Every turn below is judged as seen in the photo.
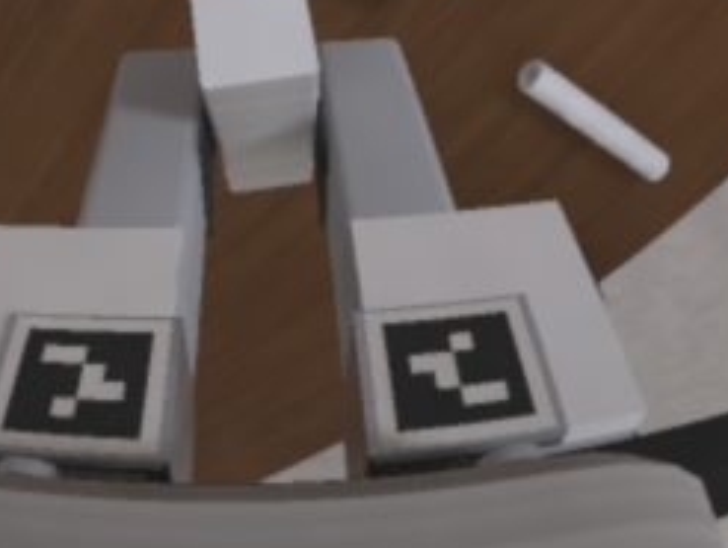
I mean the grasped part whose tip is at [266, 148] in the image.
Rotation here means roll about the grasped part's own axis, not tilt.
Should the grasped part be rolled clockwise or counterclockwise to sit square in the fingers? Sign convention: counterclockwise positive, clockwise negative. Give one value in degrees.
-5
